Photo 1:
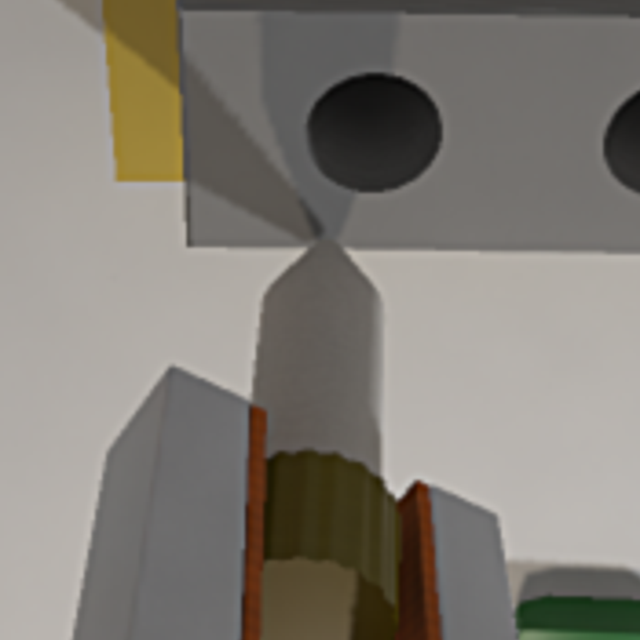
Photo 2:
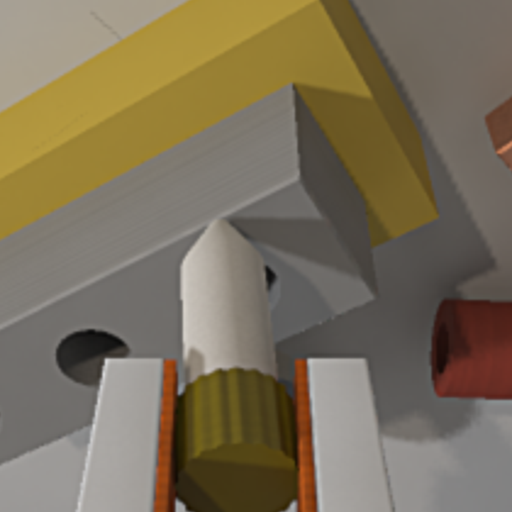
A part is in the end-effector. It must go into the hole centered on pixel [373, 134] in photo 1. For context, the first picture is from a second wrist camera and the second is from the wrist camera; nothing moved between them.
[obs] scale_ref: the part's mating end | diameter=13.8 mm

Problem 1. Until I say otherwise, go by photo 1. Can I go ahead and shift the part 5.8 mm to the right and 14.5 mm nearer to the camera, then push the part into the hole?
Not yet. Swing the part's back end 3° to the right, pivoting on its leading end. Then make that move, and slide it straight in.
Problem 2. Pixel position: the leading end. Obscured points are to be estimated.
(326, 251)
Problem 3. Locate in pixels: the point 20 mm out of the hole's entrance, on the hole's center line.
(379, 239)
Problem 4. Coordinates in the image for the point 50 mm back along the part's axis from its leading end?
(307, 551)
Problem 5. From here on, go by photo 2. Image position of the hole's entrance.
(239, 290)
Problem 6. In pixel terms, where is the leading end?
(219, 227)
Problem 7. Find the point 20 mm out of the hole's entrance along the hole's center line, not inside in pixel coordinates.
(239, 364)
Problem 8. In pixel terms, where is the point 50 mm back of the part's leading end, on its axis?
(235, 435)
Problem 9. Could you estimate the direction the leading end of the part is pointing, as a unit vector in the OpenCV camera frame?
[-0.05, -0.70, 0.71]
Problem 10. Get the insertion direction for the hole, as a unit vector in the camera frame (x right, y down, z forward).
[0.00, -0.71, 0.71]
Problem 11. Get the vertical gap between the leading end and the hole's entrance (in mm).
1.4 mm
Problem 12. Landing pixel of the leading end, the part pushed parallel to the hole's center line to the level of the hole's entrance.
(219, 222)
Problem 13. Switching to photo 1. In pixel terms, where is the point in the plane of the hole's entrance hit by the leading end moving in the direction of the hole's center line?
(326, 244)
